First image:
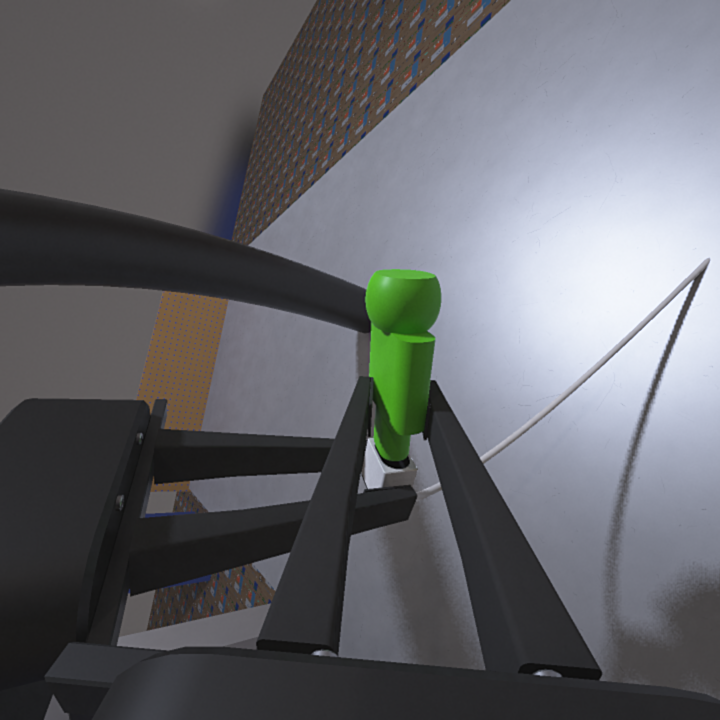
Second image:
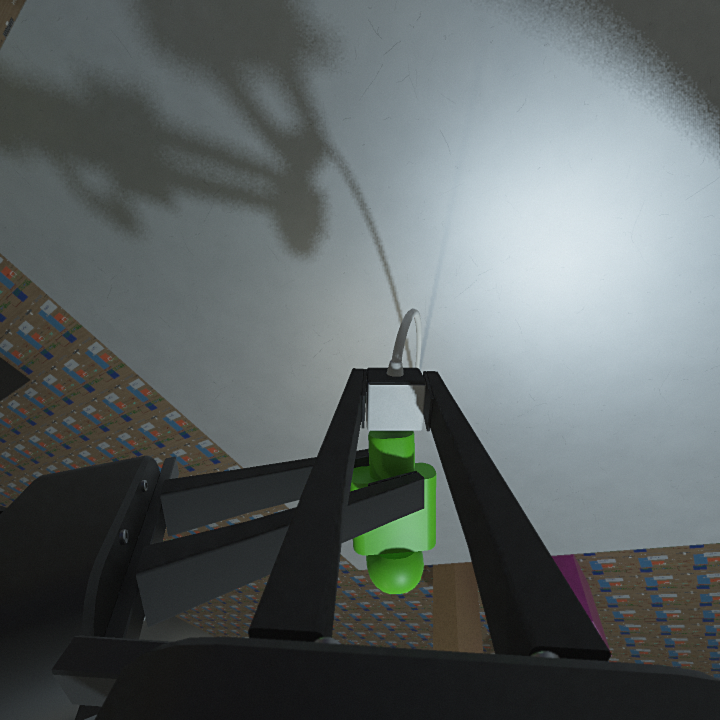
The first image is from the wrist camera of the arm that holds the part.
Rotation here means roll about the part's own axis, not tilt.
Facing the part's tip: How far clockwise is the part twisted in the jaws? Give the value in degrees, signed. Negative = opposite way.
18
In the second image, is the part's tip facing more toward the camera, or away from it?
Toward
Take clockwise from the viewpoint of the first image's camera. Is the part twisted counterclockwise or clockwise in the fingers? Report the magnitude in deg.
Counterclockwise, 18 deg
